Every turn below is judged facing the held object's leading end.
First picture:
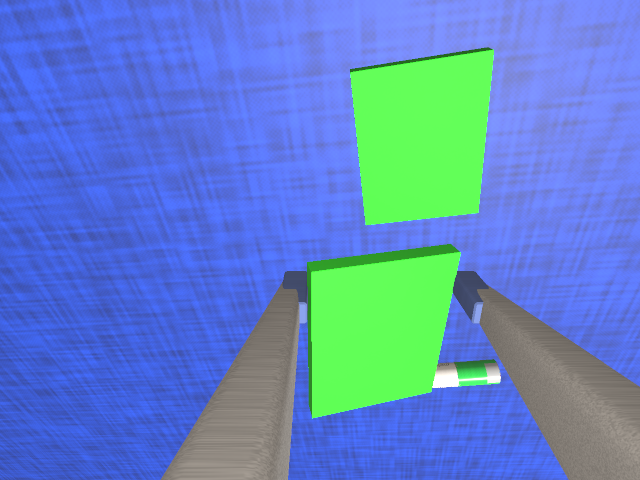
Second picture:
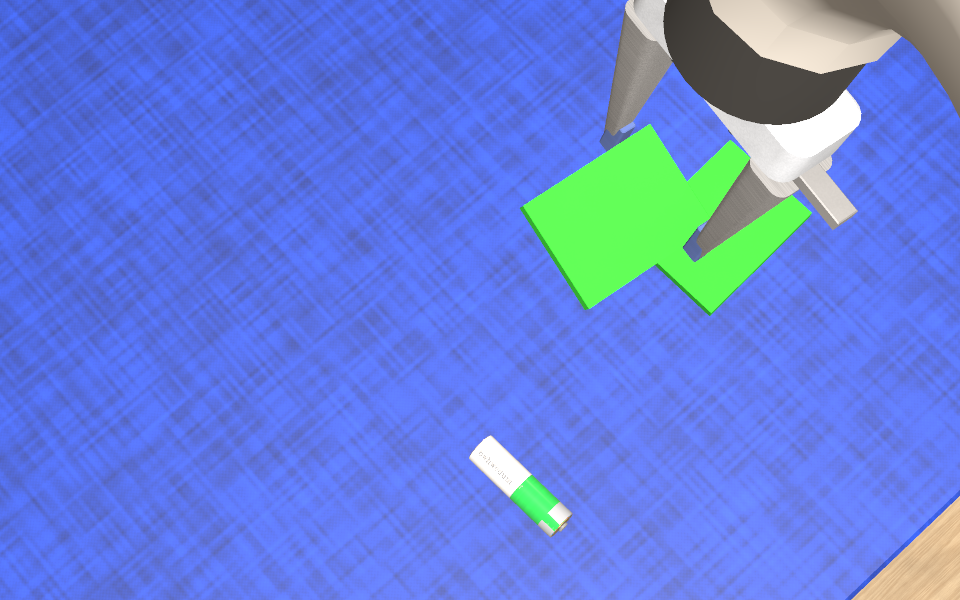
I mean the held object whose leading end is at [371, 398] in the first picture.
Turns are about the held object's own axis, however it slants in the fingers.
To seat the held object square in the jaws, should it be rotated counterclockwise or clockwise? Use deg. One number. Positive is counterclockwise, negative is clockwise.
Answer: 14
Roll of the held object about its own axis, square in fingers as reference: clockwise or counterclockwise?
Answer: clockwise
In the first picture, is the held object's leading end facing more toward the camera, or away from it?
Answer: away
